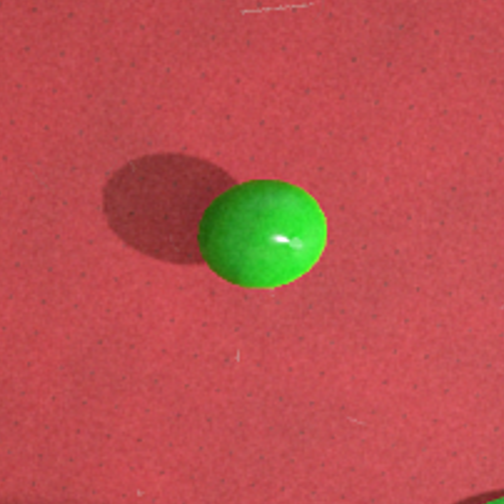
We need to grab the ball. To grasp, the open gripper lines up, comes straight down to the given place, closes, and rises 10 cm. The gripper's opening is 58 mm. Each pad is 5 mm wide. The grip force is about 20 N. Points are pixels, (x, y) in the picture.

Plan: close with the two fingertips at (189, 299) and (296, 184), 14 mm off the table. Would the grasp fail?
No
